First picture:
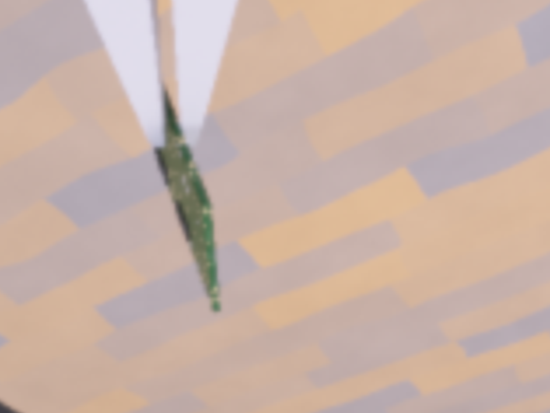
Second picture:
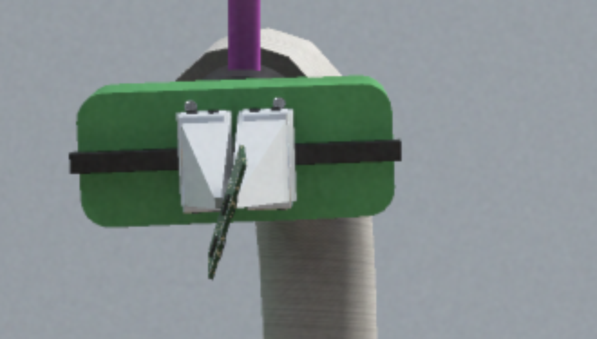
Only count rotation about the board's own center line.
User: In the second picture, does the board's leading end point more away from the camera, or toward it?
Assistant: Toward
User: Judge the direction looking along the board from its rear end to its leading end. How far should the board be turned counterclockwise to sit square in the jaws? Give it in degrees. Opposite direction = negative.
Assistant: -18.8
